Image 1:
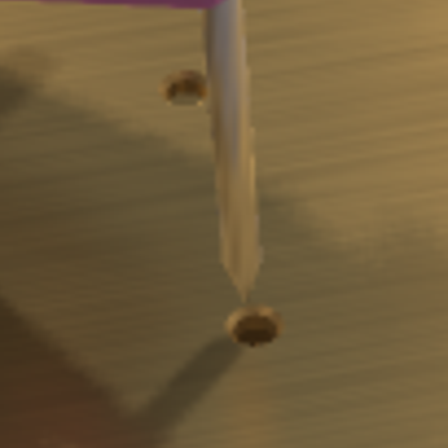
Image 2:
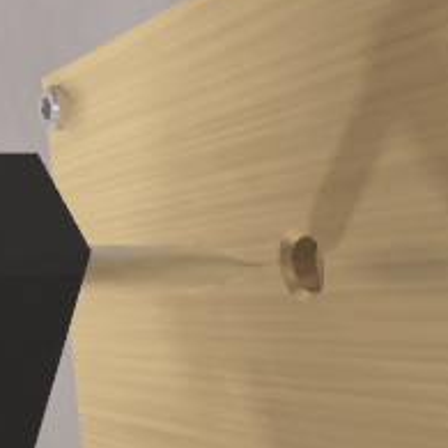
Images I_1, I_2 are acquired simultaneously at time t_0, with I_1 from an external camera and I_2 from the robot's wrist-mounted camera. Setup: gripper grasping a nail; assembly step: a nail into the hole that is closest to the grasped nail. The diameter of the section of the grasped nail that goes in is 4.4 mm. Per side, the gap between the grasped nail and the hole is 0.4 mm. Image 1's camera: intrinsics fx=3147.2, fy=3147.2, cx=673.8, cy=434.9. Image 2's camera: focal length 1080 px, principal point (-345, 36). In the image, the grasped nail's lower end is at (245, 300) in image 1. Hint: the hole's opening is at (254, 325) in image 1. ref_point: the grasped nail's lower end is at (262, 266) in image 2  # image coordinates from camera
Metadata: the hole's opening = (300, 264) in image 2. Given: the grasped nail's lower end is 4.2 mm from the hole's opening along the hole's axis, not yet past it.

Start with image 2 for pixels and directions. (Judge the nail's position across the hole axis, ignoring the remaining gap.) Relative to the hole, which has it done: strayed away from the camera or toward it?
toward

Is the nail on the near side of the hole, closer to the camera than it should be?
Yes

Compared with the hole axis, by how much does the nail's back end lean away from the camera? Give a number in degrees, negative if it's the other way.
-0.6
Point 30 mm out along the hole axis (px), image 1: (242, 135)
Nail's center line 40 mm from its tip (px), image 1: (224, 37)
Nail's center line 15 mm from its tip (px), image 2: (103, 269)
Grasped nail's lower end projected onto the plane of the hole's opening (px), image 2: (307, 266)
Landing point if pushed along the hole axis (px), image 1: (246, 325)
